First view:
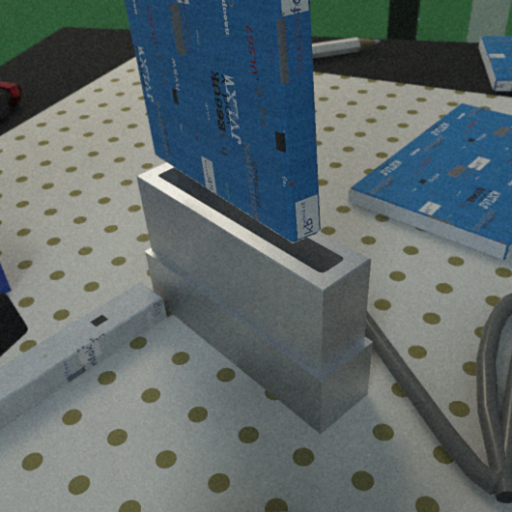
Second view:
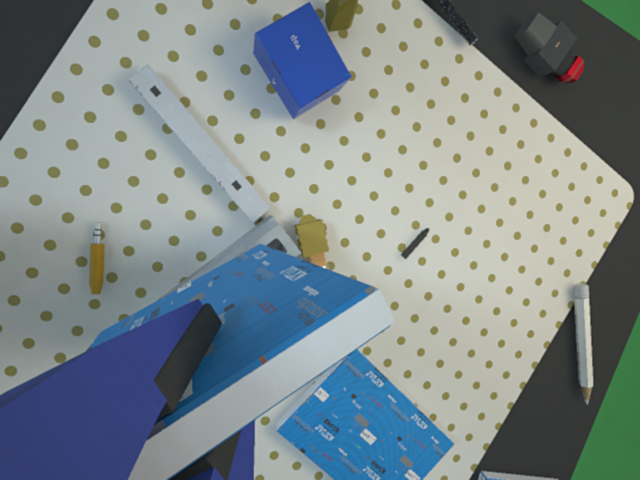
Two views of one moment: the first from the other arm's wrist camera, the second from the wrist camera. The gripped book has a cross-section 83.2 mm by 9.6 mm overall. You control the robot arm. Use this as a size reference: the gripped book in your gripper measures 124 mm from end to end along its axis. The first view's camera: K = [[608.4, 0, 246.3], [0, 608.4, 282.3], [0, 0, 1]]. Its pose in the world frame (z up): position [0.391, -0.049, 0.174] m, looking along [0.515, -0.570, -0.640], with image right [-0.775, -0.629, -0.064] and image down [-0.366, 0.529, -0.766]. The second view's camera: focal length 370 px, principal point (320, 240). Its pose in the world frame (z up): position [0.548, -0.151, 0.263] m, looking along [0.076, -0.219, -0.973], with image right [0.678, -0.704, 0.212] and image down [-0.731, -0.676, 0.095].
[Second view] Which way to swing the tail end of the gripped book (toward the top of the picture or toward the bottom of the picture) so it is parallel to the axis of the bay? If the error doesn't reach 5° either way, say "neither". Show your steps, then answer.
Leading end at (190, 293)
50 mm back along its center line: (190, 320)
If it were straight, that would be at (171, 326)
The difference has a component of 4.5 px toward the top of the picture
At about 2.77 px/mm, that's 4.5 / 2.77 = 1.6 mm
Its tail end leans asin(1.6 / 50) = 2° that way, so its leading end points toward the bottom of the picture
=> neither
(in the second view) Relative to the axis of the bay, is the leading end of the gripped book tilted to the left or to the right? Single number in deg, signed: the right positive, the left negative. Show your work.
Leading end at (190, 293)
50 mm back along its center line: (190, 320)
If it were straight, that would be at (171, 326)
The difference has a component of 18.7 px to the right
At about 3.01 px/mm, that's 18.7 / 3.01 = 6.2 mm
Its tail end leans asin(6.2 / 50) = 7° that way, so its leading end points to the left
=> -7
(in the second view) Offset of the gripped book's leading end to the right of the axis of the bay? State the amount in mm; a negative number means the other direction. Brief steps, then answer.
Leading end at (190, 293), bay at (220, 292)
Gap along the axis ≈ 17.2 mm
Pushed straight in, it lands at (194, 285)
Its miss has a component of 25.7 px to the left
Scale that way ≈ 1.96 px/mm
Offset = 25.7 / 1.96 = 13.1 mm
=> -13.1
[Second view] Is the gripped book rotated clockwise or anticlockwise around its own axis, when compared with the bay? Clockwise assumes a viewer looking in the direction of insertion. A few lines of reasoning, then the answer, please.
Across its leading end, its midline runs from (105, 340) to (264, 251)
Matched to the bay, that would run from (115, 351) to (257, 240)
So it's rolled about 10° clockwise
=> Clockwise
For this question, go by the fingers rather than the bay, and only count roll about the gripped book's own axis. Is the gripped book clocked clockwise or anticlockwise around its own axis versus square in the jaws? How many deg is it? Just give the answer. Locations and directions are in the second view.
Clockwise, 1°
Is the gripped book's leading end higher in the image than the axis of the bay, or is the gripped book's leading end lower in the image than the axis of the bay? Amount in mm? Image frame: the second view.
Higher, 4.3 mm
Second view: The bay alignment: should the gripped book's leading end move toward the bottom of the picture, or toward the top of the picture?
Down
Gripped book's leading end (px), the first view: (225, 189)
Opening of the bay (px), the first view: (240, 212)
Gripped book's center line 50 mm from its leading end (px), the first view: (200, 9)
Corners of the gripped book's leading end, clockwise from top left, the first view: (157, 156), (177, 150), (318, 234), (293, 244)
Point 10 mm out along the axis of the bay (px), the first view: (238, 186)
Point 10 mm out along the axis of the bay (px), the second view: (219, 296)
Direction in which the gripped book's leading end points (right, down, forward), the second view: [-0.33, -0.06, 0.94]
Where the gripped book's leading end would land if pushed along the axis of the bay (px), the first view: (229, 236)
